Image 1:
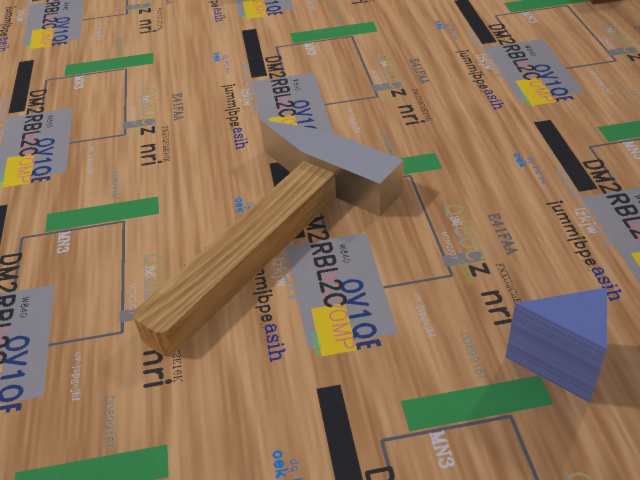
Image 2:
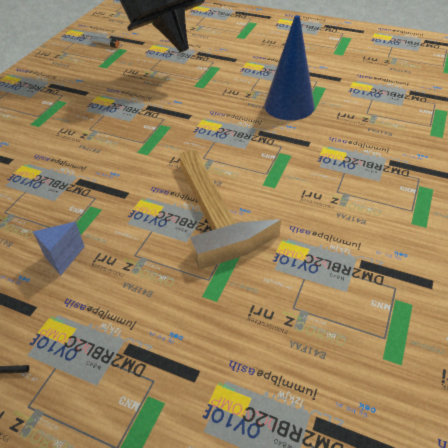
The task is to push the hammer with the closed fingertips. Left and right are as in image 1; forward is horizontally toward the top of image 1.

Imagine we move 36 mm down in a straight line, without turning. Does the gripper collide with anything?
No
